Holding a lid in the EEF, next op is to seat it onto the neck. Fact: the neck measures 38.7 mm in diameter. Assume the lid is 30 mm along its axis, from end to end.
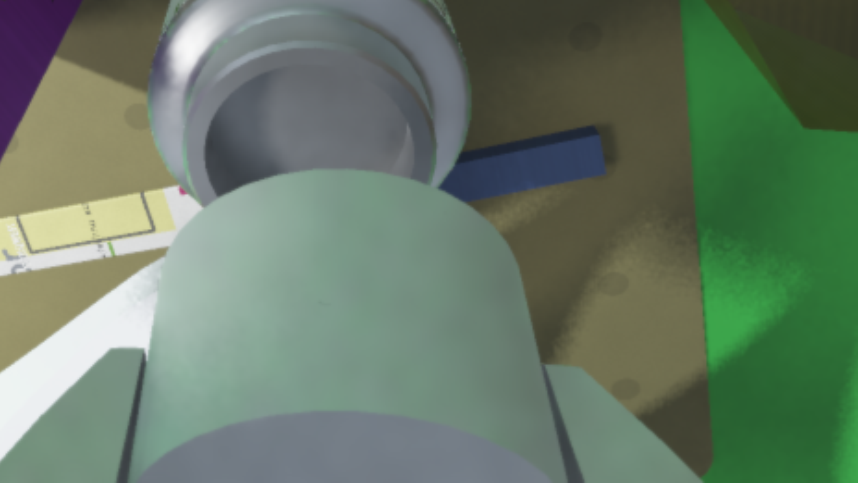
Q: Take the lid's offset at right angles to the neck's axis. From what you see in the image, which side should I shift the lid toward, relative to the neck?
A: The left
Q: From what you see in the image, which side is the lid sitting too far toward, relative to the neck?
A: The right
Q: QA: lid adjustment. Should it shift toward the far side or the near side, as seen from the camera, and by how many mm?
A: Near side, 3.0 mm
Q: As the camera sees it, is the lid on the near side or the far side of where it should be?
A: the far side
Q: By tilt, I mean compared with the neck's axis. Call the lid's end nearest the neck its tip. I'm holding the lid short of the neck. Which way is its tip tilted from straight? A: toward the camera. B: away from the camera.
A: A
